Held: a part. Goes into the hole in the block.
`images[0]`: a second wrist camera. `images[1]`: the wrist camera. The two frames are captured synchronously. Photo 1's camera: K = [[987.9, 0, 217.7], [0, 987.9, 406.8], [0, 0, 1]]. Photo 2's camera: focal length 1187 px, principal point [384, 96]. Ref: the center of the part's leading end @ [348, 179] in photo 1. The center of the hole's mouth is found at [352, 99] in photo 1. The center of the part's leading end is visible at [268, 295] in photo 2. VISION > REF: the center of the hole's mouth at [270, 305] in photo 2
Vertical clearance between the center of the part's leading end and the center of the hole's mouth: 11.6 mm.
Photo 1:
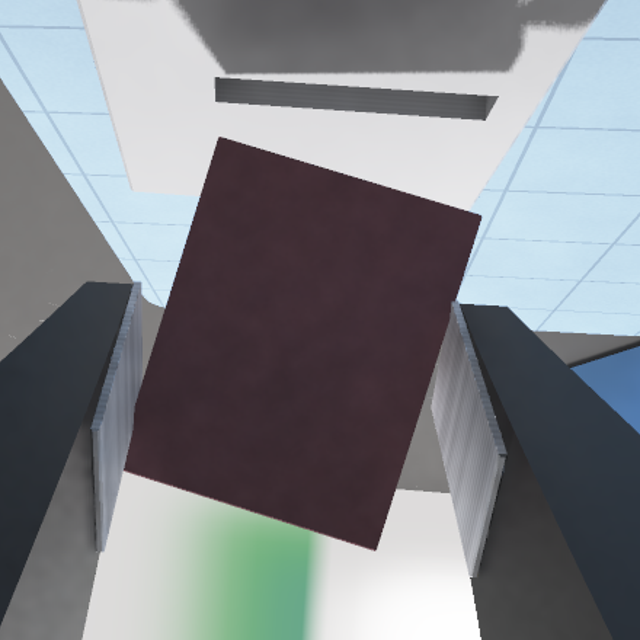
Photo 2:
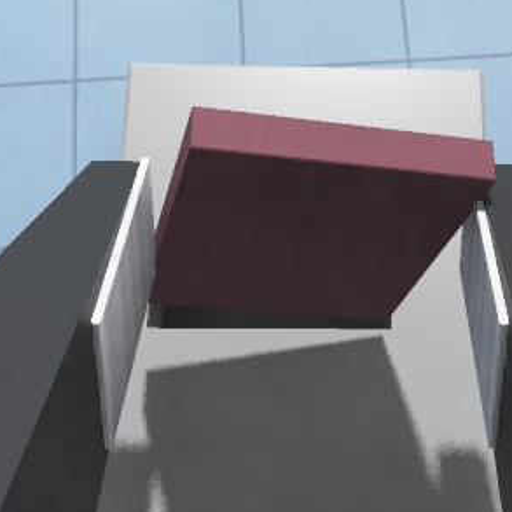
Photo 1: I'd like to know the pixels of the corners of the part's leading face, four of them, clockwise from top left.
[218, 135], [482, 215], [474, 222], [220, 146]

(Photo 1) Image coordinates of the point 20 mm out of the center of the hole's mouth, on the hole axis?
[343, 245]

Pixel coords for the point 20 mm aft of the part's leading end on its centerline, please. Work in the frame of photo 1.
[301, 328]

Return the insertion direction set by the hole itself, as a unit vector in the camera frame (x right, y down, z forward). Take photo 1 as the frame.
[0.08, -0.98, 0.15]

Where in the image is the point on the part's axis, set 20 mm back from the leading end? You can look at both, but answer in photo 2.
[299, 235]

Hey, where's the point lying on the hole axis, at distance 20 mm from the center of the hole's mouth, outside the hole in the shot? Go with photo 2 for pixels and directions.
[266, 272]

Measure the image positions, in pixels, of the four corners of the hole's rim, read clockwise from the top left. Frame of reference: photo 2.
[149, 281], [391, 283], [391, 329], [146, 328]

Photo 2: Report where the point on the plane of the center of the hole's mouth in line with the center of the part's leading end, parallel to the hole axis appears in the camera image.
[270, 312]

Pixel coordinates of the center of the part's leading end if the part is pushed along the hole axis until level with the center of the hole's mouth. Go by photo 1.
[353, 95]

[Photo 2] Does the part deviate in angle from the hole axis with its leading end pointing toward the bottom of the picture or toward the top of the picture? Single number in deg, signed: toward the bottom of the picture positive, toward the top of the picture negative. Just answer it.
9

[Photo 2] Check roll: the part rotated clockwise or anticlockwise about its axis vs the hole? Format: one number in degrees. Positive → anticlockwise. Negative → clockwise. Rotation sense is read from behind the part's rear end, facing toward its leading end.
0

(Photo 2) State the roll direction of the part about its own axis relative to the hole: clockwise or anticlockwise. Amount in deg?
0 deg

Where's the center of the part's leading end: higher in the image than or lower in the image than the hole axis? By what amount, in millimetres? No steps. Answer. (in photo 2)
1 mm lower

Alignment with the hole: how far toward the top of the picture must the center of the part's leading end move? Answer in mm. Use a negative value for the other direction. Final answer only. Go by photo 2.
1

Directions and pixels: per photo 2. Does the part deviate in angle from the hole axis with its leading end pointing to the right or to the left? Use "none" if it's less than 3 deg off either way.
Left

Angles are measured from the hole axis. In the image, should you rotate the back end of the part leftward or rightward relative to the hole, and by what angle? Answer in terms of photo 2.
Leftward, 13°

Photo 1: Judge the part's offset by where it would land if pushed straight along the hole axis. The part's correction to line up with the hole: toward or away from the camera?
Away

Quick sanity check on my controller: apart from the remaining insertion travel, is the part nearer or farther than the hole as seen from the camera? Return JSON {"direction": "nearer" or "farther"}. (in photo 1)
{"direction": "nearer"}
